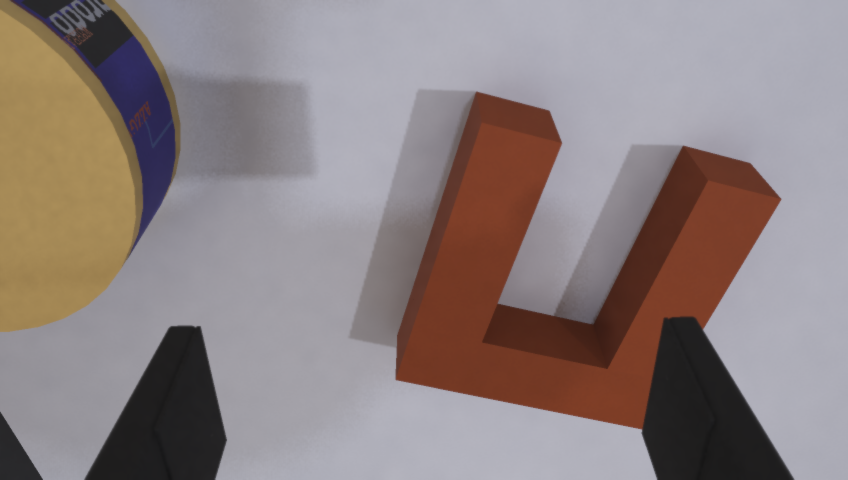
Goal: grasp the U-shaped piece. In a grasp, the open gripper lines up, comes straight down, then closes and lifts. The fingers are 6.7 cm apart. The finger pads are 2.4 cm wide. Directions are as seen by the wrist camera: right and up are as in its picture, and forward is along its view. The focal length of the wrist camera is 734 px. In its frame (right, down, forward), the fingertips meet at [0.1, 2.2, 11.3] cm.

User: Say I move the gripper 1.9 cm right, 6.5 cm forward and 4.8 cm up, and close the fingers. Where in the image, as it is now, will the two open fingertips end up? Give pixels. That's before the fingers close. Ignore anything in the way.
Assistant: [370, 133] and [647, 127]

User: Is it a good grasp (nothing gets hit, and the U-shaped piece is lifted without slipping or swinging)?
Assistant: Yes.

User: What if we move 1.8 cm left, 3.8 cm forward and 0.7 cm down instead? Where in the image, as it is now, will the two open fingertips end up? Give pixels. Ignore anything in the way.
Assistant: [180, 381] and [506, 375]
